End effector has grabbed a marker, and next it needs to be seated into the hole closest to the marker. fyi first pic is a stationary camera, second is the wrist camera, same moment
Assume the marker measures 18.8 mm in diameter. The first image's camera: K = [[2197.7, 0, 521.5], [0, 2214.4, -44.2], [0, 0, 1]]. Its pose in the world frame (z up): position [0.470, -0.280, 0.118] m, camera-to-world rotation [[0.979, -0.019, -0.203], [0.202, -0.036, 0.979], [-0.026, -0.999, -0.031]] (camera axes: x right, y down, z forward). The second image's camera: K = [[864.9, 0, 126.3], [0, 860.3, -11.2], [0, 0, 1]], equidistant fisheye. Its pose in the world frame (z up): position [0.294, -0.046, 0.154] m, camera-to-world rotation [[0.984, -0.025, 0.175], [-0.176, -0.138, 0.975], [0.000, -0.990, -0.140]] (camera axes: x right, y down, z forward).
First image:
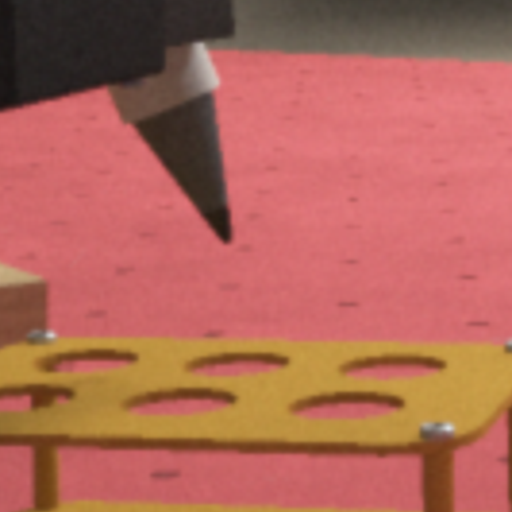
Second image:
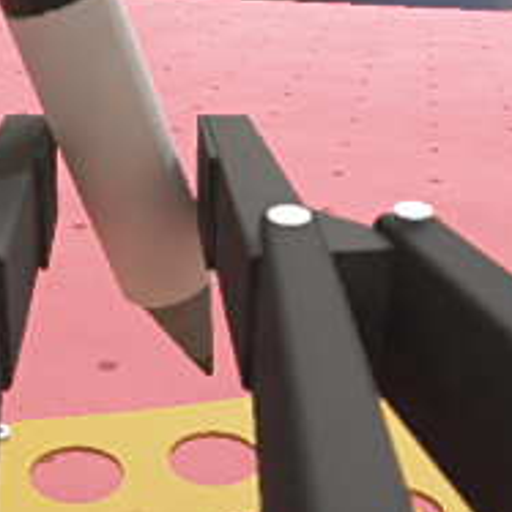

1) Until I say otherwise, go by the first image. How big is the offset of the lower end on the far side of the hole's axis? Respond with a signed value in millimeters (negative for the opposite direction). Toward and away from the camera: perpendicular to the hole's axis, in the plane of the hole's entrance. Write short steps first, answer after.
The first image: lower end at (228, 243), hole at (236, 363)
The second image: lower end at (209, 373), hole at (214, 457)
Let g be the gap along the axis, d the offset away from the first image's camera, and s the offset to the right in the first image
s ≈ -0.7 mm
In the first image it looks 21.4 mm out along the axis: 0.98 g + 0.21 d = 21.4
In the second image it looks -1.9 mm across the axis (right is positive): -0.6 d + 0.8 s = -1.9
Solving: g = 21.4 mm, d = 2.2 mm
Answer: 2.2
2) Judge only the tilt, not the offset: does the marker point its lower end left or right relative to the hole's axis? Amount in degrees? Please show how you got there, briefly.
Lower end at (228, 243)
30 mm back along its center line: (165, 89)
If it were straight, that would be at (224, 76)
The difference has a component of 59.4 px left
At about 5.6 px/mm, that's 59.4 / 5.6 = 10.6 mm
Its top leans asin(10.6 / 30) = 21° that way, so its lower end points right
Answer: right, 21°
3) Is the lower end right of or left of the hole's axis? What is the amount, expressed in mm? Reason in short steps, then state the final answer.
Lower end at (228, 243), hole at (236, 363)
Gap along the axis ≈ 21.4 mm
Pushed straight in, it lands at (232, 361)
Its miss has a component of 3.8 px left
Scale that way ≈ 5.58 px/mm
Offset = 3.8 / 5.58 = 0.7 mm
Answer: left, 0.7 mm
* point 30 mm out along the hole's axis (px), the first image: (231, 196)
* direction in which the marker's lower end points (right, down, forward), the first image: [0.38, 0.92, 0.04]
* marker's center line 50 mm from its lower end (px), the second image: (127, 173)
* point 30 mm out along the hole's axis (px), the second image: (220, 341)
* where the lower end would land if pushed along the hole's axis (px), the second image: (205, 453)
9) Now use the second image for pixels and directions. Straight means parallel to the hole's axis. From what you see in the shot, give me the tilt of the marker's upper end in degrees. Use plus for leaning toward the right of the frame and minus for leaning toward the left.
-18°
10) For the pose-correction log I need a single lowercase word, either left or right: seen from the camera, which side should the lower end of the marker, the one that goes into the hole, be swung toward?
left
